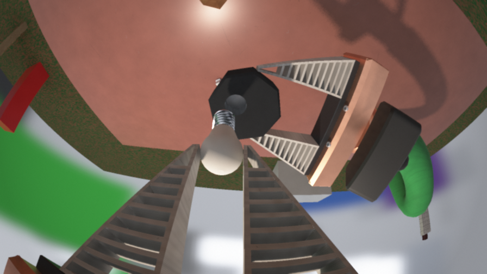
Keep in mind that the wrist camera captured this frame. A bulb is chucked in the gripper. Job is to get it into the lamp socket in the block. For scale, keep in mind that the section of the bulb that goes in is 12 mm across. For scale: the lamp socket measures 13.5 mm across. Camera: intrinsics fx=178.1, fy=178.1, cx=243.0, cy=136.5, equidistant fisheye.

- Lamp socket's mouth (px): (235, 105)
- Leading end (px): (224, 117)
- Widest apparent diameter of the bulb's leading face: 20 px
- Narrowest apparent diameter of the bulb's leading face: 15 px
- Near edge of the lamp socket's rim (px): (237, 94)
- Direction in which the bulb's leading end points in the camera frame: [-0.02, -0.75, 0.66]
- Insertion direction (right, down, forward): [0.00, -0.49, 0.87]
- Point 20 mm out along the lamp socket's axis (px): (234, 118)
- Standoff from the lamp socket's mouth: 11.9 mm
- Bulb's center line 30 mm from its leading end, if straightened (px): (217, 145)
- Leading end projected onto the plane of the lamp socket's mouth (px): (226, 109)
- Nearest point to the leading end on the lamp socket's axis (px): (234, 112)
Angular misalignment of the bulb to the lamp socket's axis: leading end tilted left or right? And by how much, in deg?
Left, 5°
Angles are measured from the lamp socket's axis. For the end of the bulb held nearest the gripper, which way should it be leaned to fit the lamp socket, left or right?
left
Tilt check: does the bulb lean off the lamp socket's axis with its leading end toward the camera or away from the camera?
Toward
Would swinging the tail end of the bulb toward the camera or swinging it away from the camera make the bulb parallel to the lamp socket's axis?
Toward
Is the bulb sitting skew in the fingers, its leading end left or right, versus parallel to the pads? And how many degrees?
Left, 1°
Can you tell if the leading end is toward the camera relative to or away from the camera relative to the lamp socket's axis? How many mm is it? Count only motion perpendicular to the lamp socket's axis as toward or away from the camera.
Away, 4.0 mm
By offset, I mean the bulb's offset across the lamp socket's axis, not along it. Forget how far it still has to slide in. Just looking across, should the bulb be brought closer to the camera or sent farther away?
closer
